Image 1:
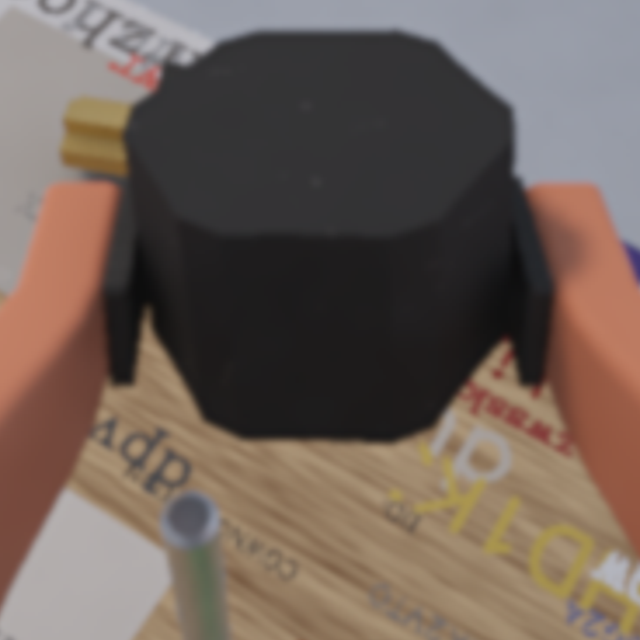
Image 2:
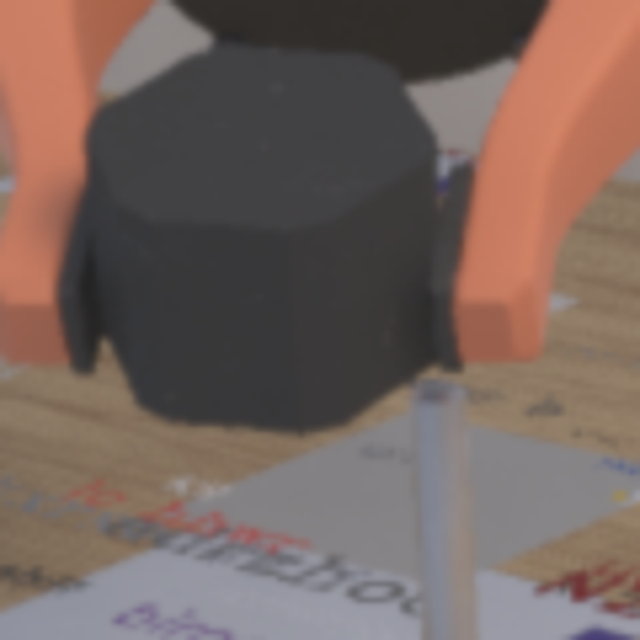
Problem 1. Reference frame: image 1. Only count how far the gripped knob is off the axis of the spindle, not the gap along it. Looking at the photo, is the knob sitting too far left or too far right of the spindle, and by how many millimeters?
Too far right, 14 mm
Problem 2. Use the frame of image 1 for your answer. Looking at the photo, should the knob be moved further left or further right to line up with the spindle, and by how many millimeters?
Further left, 14 mm
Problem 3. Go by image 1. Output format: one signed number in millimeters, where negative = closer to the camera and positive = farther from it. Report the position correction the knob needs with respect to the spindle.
-15
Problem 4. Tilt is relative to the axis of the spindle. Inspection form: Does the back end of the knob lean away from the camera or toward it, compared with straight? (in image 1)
The back end leans 17.4° away from the camera.
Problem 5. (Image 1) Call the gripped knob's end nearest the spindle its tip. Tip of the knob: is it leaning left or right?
Right.
